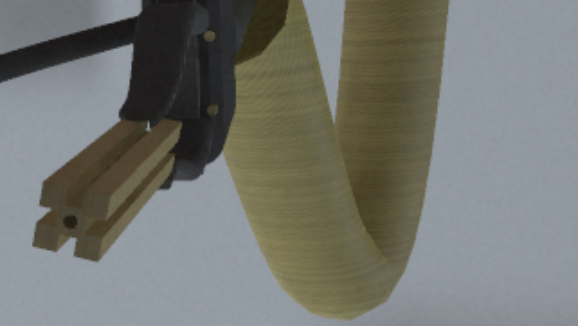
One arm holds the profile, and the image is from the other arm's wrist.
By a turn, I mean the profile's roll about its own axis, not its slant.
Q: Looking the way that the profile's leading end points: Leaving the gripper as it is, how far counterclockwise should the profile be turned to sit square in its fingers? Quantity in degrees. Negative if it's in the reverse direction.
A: -13
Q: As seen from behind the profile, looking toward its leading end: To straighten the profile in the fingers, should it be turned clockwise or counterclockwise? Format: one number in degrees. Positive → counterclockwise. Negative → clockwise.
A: -13
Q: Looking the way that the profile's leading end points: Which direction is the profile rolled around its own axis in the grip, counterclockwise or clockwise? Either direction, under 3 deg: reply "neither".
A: counterclockwise
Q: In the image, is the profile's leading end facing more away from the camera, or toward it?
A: toward
